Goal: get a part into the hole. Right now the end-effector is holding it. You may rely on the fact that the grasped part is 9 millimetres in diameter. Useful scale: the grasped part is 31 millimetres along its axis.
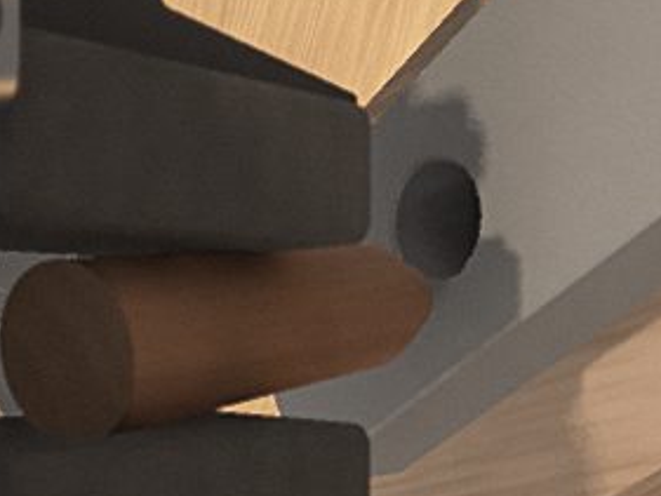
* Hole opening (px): (433, 219)
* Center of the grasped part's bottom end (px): (403, 299)
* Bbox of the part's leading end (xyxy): [374, 266, 432, 332]
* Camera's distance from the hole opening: 7.6 cm
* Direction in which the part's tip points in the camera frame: [0.41, -0.11, 0.90]
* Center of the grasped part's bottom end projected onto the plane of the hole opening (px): (424, 300)
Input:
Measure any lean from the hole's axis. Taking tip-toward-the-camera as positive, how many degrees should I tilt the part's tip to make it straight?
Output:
16.4 degrees
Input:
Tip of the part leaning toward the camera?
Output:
No
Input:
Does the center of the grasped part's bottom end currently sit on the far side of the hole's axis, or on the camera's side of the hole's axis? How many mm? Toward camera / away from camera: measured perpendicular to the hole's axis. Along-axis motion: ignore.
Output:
Far side, 0.3 mm
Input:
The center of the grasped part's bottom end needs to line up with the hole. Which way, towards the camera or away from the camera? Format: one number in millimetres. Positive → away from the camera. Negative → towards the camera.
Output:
-0.3
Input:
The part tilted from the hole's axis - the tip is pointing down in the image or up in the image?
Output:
Up
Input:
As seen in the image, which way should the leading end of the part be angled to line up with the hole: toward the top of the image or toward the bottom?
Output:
bottom
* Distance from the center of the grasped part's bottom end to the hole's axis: 6.3 mm
